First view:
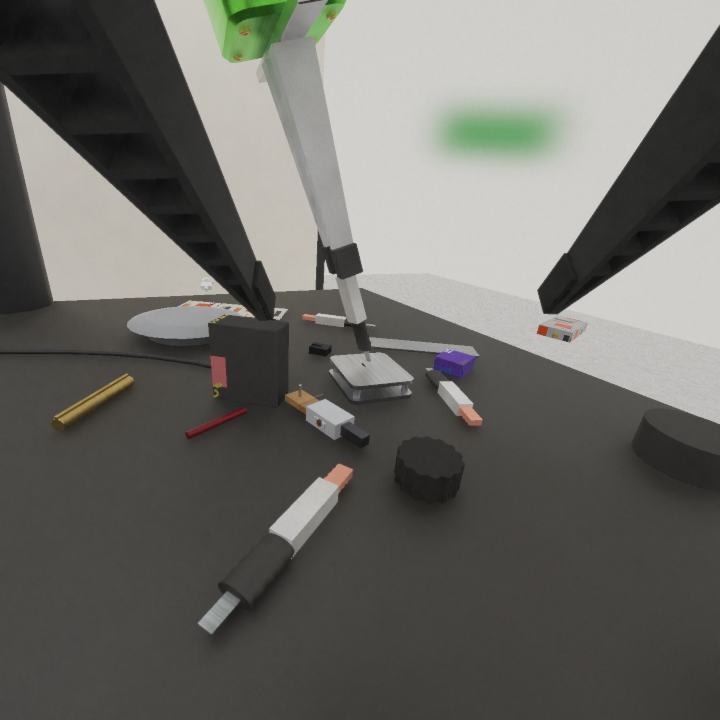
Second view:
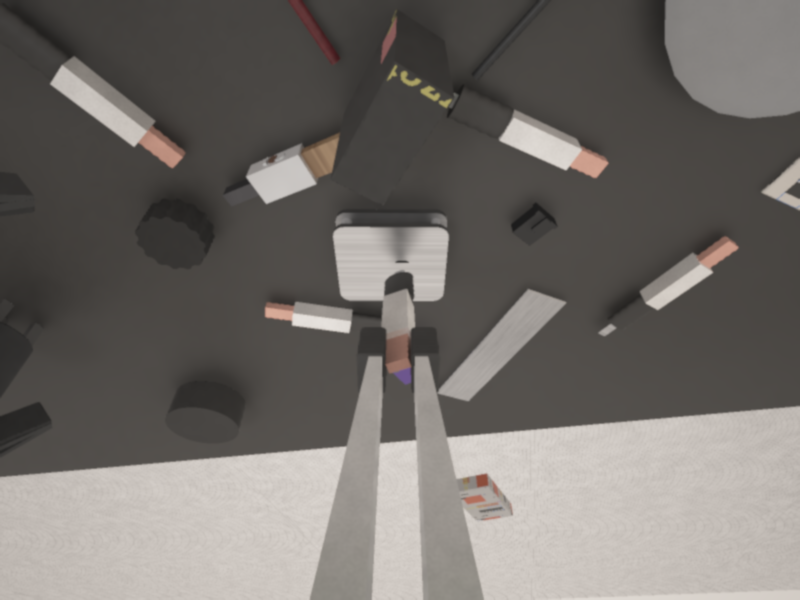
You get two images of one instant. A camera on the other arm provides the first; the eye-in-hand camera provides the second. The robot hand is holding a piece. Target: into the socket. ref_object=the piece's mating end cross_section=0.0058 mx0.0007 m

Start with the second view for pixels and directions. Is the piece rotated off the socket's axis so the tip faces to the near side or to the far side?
far side
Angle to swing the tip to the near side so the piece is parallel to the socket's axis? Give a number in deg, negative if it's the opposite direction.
20
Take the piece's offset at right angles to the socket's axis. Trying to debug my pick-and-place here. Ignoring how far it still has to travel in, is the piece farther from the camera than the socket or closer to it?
Farther
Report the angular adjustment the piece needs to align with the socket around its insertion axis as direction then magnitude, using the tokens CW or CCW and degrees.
CW 20
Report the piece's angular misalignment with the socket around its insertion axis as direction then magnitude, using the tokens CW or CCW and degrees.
CCW 20
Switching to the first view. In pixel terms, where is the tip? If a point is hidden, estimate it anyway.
(368, 361)
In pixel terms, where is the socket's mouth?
(363, 364)
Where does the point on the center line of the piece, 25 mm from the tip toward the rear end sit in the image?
(360, 331)
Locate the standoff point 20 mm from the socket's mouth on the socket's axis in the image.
(365, 340)
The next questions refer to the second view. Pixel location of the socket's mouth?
(402, 261)
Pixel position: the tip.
(398, 271)
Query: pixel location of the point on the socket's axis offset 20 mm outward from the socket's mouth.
(401, 290)
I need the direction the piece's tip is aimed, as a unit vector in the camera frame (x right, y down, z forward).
[0.00, -0.43, 0.90]
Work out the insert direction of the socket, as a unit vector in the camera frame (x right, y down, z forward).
[0.01, -0.72, 0.70]
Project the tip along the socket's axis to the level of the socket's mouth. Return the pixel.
(399, 266)
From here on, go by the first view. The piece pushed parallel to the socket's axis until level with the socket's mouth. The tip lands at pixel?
(368, 365)
